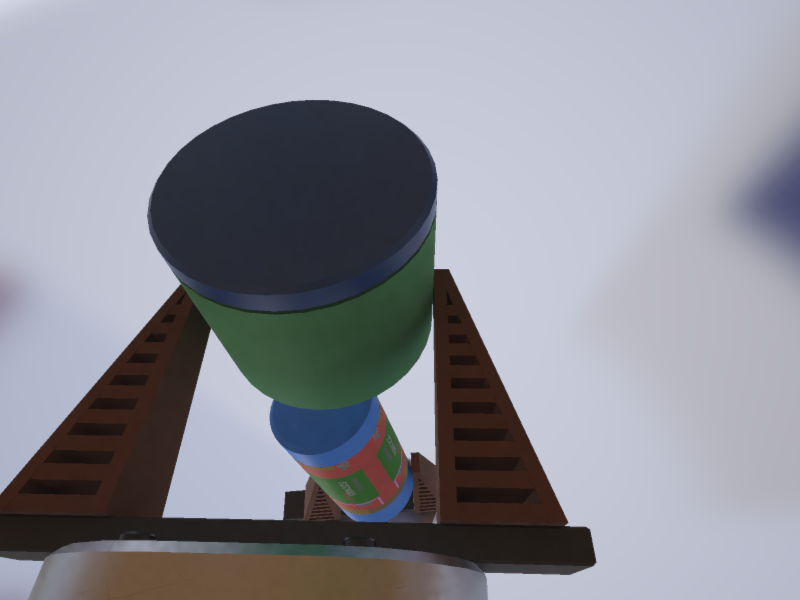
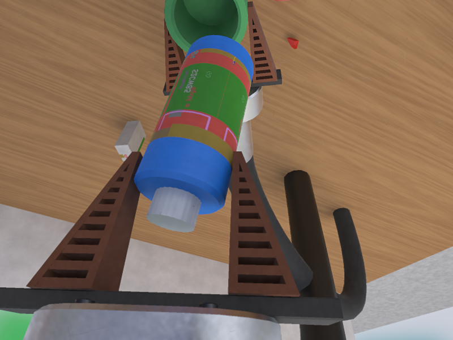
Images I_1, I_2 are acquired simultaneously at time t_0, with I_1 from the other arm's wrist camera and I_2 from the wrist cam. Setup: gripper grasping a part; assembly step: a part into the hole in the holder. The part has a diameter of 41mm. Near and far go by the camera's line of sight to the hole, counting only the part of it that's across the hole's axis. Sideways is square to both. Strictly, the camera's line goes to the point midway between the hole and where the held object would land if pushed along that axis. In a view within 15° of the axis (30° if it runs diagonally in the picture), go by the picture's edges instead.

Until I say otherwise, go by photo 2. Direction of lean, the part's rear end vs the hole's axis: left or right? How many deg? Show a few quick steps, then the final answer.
Leading end at (220, 65)
50 mm back along its center line: (200, 129)
If it were straight, that would be at (215, 122)
The difference has a component of 13.7 px left
At about 2.0 px/mm, that's 13.7 / 2.0 = 6.8 mm
Its rear end leans asin(6.8 / 50) = 8° that way, so its leading end points right
So: 8 deg left
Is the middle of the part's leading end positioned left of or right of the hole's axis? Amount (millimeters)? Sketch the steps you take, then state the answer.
Leading end at (220, 65), hole at (206, 20)
Gap along the axis ≈ 51.0 mm
Pushed straight in, it lands at (224, 25)
Its miss has a component of 18.6 px right
Scale that way ≈ 1.41 px/mm
Offset = 18.6 / 1.41 = 13.2 mm
So: 13.2 mm right
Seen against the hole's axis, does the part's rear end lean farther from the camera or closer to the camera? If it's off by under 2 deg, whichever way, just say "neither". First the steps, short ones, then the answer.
Leading end at (220, 65)
50 mm back along its center line: (200, 129)
If it were straight, that would be at (215, 122)
The difference has a component of 10.1 px farther from the camera
At about 1.44 px/mm, that's 10.1 / 1.44 = 7.0 mm
Its rear end leans asin(7.0 / 50) = 8° that way, so its leading end points closer to the camera
So: Farther
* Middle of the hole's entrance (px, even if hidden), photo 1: (331, 315)
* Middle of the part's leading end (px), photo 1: (318, 400)
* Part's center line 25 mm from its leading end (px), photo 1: (338, 429)
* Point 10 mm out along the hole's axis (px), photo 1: (336, 332)
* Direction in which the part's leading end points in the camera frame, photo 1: [-0.21, -0.65, -0.73]
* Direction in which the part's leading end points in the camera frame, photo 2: [0.20, -0.85, 0.49]
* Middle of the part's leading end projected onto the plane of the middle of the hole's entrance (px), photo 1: (287, 328)
